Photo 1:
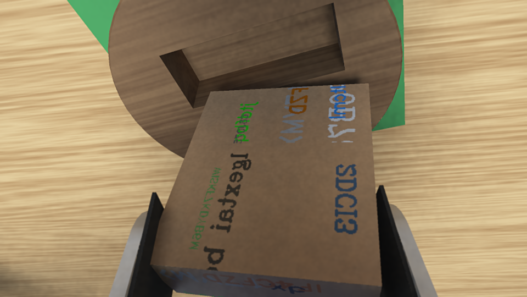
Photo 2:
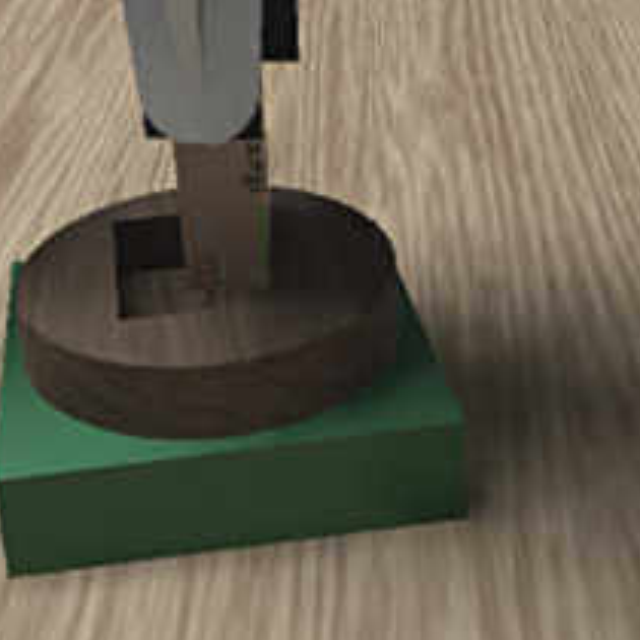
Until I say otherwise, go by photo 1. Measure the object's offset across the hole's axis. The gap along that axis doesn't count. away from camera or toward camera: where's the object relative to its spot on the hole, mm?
away from camera, 12.7 mm
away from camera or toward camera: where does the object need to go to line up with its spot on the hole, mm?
toward camera, 12.7 mm
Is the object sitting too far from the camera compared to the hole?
Yes
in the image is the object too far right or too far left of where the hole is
too far right
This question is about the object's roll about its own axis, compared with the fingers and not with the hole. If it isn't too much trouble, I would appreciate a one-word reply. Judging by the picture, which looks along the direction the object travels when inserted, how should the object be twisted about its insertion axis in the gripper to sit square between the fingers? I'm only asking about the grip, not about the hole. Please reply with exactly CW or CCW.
CW
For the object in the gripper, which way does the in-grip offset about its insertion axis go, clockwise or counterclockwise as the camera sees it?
counterclockwise
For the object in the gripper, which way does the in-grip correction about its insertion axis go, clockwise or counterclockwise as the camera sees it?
clockwise
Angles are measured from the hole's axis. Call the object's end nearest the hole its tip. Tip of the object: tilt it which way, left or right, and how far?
8° to the left
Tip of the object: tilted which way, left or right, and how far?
8° to the right
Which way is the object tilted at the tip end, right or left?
Right
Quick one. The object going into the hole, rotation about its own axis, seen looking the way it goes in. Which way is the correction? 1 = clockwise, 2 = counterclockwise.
2
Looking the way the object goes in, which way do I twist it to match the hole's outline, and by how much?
Counterclockwise, 7°
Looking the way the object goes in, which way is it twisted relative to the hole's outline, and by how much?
Clockwise, 7°
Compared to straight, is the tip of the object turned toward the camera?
Yes
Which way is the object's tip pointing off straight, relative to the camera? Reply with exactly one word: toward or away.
toward
